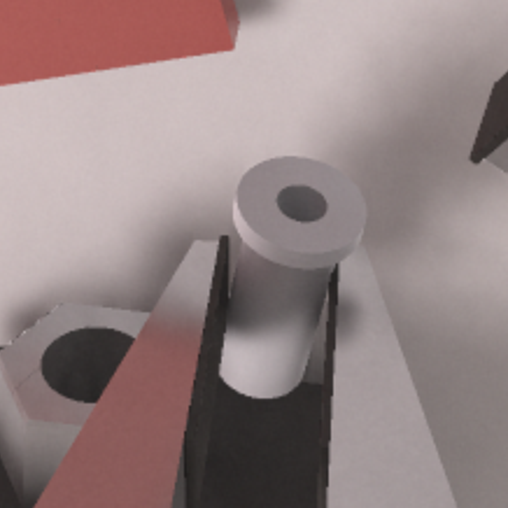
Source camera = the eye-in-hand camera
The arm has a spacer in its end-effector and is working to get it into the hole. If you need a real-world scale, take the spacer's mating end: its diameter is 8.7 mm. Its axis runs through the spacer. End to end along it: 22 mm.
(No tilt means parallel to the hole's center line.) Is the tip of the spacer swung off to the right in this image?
No.

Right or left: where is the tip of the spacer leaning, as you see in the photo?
left

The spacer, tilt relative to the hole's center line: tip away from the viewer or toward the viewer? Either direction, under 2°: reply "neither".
away

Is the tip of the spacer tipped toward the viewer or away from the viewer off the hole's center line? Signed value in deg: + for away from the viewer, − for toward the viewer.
7

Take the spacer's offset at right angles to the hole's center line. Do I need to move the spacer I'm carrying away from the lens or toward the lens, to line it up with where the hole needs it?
I need to move it toward the lens.

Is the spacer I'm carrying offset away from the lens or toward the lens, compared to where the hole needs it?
It's offset away from the lens.

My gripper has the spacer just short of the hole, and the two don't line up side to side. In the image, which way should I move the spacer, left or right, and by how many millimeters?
Left, 15.6 mm

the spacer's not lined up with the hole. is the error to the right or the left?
to the right
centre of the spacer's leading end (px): (260, 361)
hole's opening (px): (95, 364)
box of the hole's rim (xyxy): [40, 327, 150, 403]
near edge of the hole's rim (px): (89, 403)
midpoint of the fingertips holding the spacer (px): (279, 275)
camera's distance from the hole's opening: 16.7 cm
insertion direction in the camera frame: [-0.12, 0.86, 0.49]
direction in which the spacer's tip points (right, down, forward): [-0.21, 0.78, 0.59]
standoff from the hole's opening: 0.8 mm
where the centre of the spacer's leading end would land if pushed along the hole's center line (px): (259, 367)
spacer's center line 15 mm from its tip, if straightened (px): (274, 239)
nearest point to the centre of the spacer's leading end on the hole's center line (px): (96, 357)
